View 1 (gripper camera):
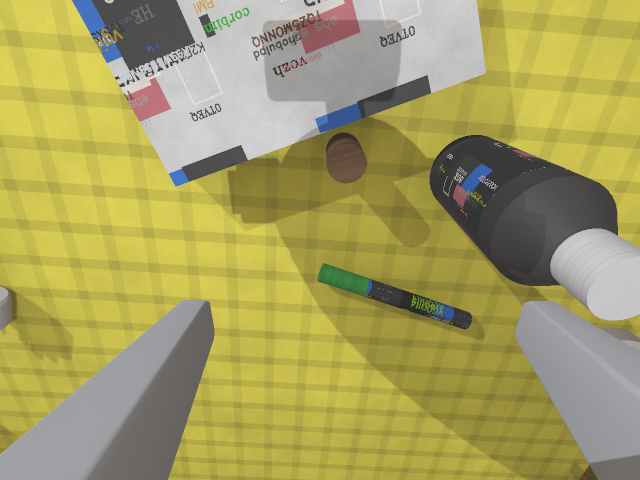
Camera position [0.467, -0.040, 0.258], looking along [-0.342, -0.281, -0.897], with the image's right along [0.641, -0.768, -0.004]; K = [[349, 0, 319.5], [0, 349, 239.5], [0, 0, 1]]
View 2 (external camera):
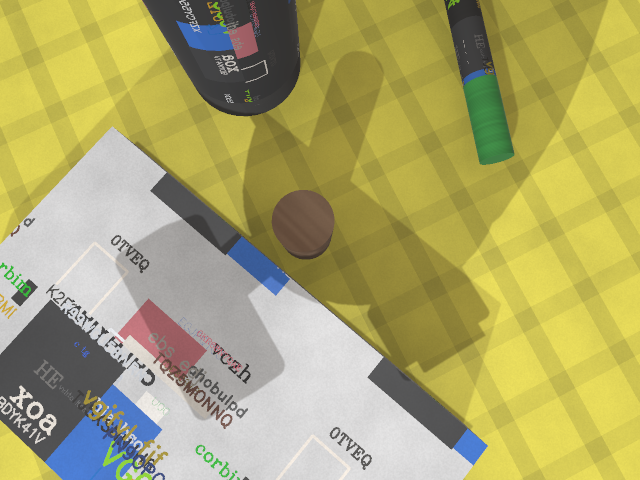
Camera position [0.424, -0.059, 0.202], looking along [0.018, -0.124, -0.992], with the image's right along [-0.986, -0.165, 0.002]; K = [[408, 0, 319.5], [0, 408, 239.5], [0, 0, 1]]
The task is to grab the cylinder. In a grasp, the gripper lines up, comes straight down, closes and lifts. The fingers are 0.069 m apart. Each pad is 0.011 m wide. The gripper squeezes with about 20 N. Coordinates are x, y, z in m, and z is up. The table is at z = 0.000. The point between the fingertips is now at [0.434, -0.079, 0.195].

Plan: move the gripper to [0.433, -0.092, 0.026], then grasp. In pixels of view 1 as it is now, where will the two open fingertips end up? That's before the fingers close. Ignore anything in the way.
[297, 166] and [400, 166]

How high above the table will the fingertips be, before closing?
0.026 m

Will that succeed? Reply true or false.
true
